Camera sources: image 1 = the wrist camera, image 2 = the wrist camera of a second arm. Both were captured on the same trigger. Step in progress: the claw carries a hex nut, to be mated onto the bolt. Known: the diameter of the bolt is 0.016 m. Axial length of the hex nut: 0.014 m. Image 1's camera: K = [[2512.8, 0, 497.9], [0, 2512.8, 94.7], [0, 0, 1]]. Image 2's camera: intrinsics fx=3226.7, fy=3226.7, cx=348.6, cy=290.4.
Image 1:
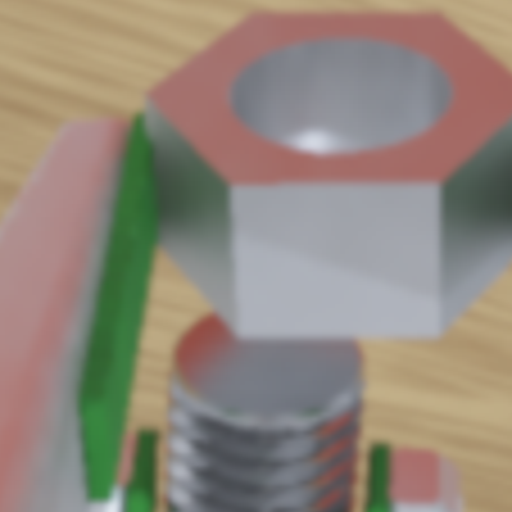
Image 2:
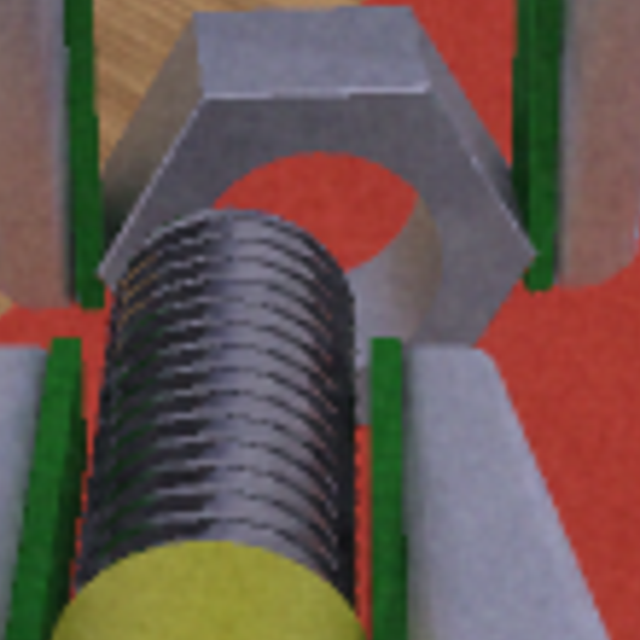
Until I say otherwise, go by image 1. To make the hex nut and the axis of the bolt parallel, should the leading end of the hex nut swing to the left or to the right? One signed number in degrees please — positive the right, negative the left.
-5

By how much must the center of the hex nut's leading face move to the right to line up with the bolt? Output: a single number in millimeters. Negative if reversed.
-5.3

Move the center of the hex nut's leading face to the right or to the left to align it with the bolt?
Left

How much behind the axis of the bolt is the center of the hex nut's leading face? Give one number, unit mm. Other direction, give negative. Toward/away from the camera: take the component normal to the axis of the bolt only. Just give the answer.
2.3

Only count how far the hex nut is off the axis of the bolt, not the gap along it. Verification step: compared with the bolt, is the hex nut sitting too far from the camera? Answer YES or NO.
YES
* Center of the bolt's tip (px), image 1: [268, 356]
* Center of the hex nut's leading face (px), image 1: [345, 243]
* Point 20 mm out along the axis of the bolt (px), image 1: [281, 145]
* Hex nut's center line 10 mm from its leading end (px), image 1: [342, 133]
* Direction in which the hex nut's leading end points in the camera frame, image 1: [-0.01, 0.86, 0.51]
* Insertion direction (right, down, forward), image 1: [-0.10, 0.84, 0.53]
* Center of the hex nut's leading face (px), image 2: [317, 265]
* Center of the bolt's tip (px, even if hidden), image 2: [232, 310]
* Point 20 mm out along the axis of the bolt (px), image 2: [241, 163]
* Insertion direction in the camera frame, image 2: [0.00, 0.50, -0.87]
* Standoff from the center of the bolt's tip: 9.8 mm
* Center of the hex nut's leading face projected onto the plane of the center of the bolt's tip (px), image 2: [316, 341]
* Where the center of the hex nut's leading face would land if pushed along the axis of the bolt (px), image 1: [337, 342]

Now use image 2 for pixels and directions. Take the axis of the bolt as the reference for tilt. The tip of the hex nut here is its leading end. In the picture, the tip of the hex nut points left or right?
right
